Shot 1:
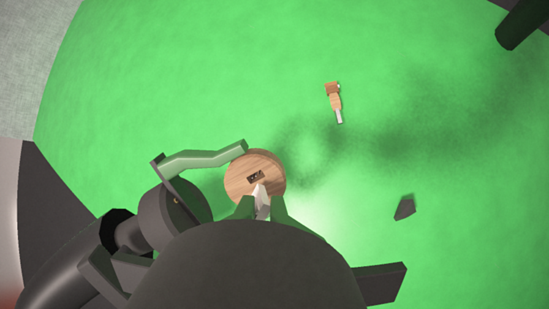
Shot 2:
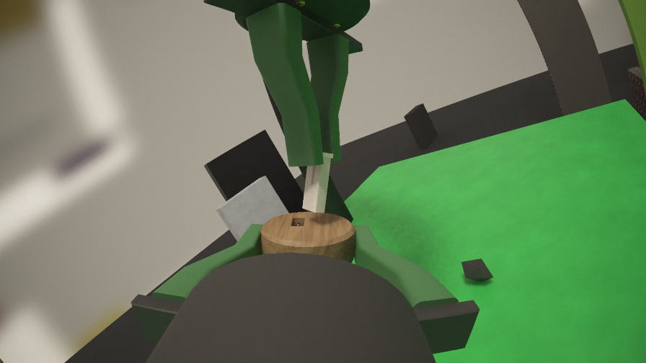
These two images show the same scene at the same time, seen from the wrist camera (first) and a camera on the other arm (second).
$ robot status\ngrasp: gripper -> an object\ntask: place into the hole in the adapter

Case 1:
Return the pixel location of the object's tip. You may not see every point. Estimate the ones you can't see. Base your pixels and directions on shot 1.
(257, 191)

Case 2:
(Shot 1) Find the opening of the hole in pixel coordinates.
(255, 177)

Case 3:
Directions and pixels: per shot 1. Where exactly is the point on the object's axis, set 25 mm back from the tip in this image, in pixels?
(262, 211)

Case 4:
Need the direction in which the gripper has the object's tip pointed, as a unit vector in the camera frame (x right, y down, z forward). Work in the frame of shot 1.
[-0.18, -0.34, 0.92]

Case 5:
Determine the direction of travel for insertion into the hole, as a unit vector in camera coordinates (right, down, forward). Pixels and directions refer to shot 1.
[0.01, -0.32, 0.95]

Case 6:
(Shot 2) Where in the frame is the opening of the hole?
(298, 221)

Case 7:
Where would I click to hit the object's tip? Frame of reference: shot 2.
(313, 210)

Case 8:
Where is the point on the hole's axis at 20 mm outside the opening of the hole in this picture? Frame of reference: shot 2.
(297, 182)

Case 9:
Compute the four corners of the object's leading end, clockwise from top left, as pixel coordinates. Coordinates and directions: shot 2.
(301, 208), (311, 208), (324, 213), (315, 213)

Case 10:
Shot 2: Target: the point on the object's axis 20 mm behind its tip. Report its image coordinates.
(317, 169)

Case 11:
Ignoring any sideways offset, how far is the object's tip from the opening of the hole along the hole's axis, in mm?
7 mm

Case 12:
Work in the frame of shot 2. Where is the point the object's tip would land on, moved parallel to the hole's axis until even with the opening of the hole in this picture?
(313, 223)

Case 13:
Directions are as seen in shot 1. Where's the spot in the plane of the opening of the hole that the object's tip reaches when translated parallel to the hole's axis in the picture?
(258, 187)

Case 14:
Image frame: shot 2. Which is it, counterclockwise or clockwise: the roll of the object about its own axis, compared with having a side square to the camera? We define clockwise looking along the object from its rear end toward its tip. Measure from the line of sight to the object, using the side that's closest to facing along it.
Counterclockwise

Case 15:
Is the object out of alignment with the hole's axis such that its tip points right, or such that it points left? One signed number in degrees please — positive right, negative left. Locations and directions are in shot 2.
-7.2

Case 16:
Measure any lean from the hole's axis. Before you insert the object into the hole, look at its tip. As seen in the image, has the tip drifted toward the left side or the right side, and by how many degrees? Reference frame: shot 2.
The left side, 7.2 degrees

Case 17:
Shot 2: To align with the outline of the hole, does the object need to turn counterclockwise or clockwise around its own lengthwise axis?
Clockwise

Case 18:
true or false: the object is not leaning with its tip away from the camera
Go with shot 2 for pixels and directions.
true

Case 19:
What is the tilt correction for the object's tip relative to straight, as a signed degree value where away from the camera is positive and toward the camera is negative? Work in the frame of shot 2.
+8.3°

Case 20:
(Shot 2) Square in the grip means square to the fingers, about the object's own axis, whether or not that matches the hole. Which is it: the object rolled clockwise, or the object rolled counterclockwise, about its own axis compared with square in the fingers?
Clockwise

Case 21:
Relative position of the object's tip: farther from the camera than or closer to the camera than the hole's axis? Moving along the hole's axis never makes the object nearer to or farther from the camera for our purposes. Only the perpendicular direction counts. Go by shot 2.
Closer

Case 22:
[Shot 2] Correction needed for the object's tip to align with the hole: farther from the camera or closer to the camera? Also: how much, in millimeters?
Farther, 3 mm
